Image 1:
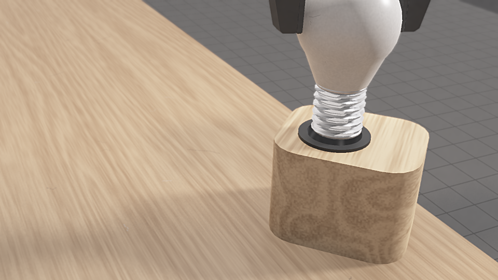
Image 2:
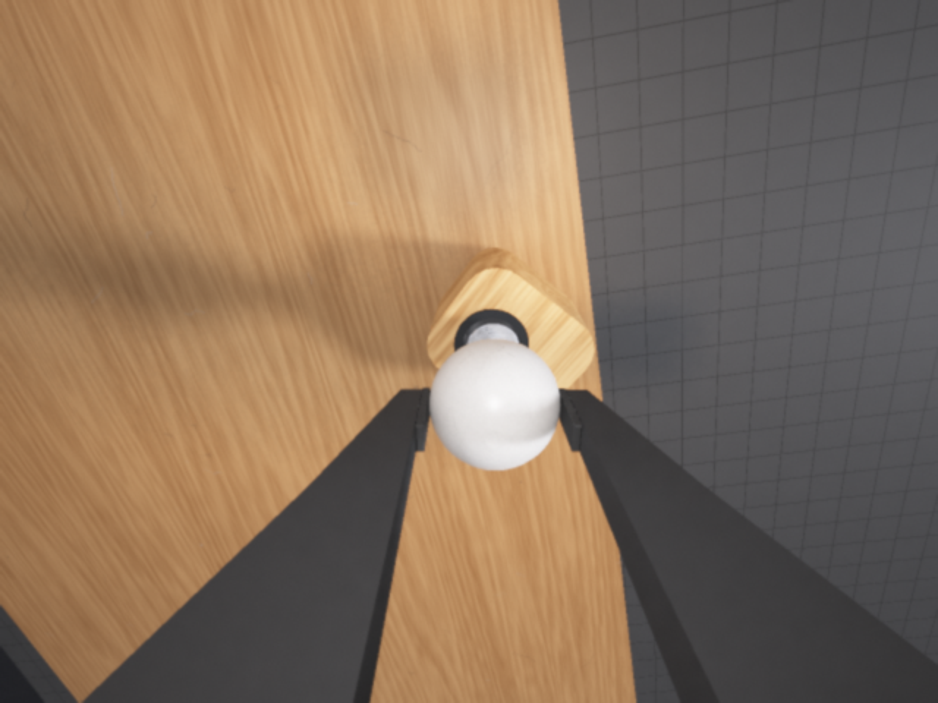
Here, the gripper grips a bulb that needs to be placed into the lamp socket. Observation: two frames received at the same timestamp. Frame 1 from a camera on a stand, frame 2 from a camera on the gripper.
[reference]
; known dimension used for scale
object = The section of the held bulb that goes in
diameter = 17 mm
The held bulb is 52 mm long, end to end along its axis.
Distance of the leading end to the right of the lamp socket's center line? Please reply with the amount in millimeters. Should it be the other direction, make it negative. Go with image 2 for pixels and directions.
0.6
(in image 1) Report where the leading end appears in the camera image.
[336, 128]
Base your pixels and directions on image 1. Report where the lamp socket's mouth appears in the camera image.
[334, 132]
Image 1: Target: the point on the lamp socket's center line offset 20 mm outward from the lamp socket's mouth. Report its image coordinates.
[340, 76]
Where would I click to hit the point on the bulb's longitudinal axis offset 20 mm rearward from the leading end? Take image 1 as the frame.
[342, 72]
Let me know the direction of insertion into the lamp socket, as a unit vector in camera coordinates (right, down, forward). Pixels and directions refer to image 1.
[-0.03, 0.89, 0.45]
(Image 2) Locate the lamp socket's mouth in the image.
[491, 346]
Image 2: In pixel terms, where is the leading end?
[493, 347]
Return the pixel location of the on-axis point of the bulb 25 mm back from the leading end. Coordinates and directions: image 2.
[493, 382]
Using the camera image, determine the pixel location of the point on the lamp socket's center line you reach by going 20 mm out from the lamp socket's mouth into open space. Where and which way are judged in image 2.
[492, 372]
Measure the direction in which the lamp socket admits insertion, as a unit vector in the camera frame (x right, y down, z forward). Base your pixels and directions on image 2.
[0.03, -0.38, 0.92]
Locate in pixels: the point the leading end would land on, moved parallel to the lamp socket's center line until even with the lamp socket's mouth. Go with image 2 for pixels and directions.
[493, 345]
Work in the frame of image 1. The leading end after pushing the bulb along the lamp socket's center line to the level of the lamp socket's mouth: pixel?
[336, 132]
